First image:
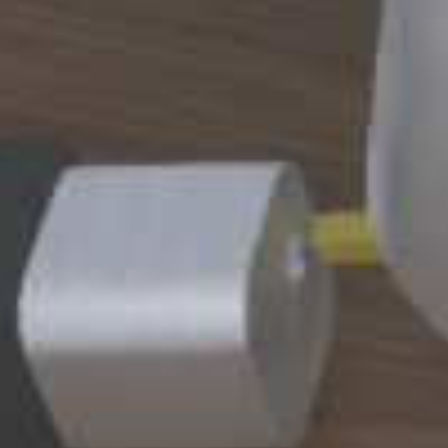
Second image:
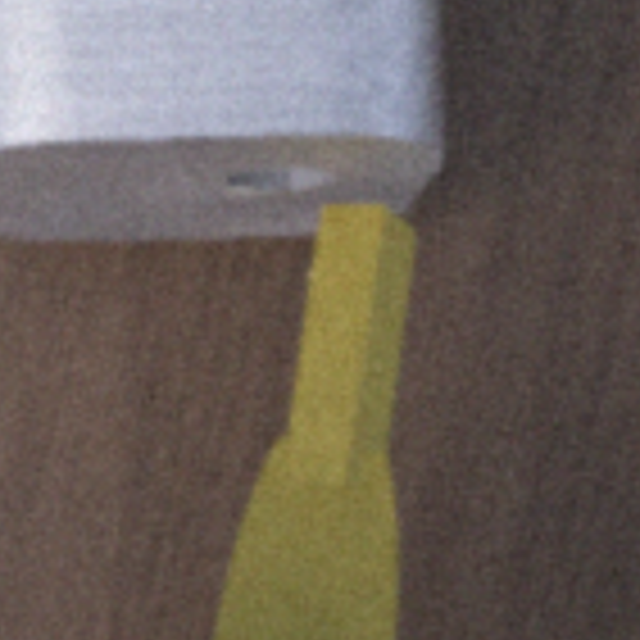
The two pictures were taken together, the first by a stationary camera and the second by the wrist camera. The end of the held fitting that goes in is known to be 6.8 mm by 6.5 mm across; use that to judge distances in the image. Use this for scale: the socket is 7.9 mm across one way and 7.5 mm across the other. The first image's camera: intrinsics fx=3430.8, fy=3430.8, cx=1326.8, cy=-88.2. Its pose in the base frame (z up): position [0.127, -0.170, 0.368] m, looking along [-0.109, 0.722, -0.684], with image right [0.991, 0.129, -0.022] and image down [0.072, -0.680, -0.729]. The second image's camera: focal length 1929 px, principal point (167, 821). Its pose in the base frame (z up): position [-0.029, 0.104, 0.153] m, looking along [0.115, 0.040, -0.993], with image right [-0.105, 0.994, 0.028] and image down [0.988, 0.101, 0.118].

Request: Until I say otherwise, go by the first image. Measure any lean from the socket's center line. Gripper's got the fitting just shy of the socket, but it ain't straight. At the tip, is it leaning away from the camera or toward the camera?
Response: Away
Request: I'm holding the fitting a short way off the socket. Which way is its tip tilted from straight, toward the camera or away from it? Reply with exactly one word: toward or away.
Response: away
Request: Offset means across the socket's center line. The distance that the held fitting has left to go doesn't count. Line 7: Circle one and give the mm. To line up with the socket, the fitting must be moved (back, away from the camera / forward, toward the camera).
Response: Forward, toward the camera, 5.7 mm
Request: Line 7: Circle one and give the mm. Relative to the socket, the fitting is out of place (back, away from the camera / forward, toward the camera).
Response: Back, away from the camera, 5.7 mm
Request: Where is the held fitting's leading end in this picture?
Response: (324, 236)
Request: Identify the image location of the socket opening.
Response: (294, 256)
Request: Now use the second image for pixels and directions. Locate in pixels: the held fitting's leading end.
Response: (363, 223)
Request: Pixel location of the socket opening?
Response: (279, 182)
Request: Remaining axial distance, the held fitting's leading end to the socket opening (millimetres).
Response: 2.3 mm
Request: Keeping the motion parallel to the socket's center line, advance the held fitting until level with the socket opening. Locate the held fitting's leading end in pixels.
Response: (362, 187)
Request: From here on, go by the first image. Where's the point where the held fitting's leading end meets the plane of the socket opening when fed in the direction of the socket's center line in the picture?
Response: (307, 236)
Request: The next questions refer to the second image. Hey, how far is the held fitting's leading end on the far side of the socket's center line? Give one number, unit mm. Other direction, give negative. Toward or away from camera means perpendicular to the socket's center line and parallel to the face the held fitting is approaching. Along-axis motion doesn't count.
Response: 3.1
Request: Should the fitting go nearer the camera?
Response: Yes
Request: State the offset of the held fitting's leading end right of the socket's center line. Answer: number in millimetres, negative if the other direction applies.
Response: 5.4
